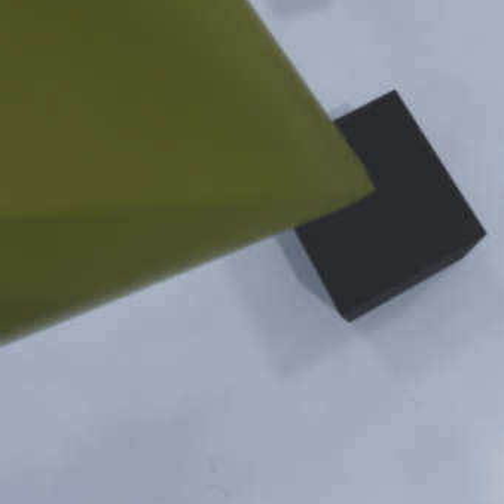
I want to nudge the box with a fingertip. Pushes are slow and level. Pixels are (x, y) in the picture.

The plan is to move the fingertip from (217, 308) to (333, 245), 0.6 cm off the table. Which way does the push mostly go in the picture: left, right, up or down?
right

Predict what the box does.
It slides along with almost no turn.
